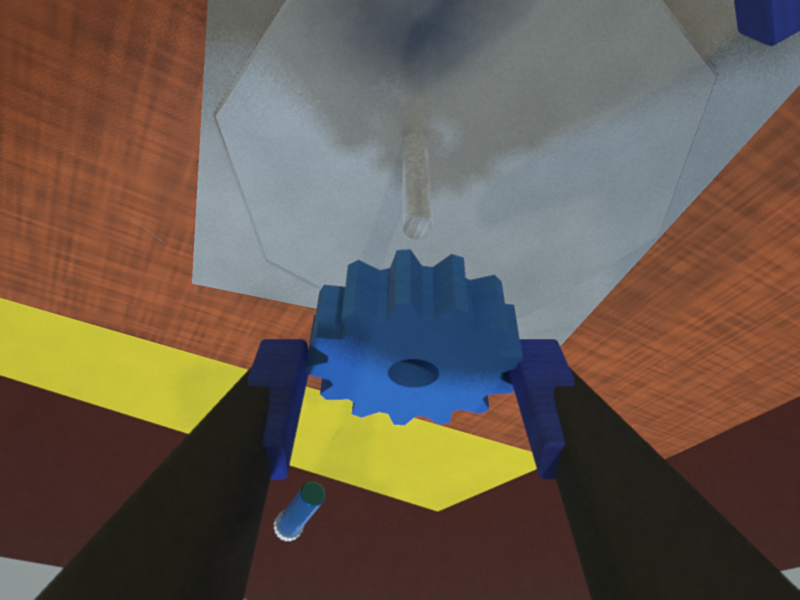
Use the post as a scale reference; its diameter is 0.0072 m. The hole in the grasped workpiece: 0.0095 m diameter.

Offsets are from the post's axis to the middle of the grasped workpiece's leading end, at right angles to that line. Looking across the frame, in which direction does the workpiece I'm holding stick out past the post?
To the left.
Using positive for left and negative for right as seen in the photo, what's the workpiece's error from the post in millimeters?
+1.6 mm
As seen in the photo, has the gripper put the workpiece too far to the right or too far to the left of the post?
It has put it too far to the left.
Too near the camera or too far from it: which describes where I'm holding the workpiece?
Too near the camera.
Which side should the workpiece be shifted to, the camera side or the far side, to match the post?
The far side, 1.3 mm.
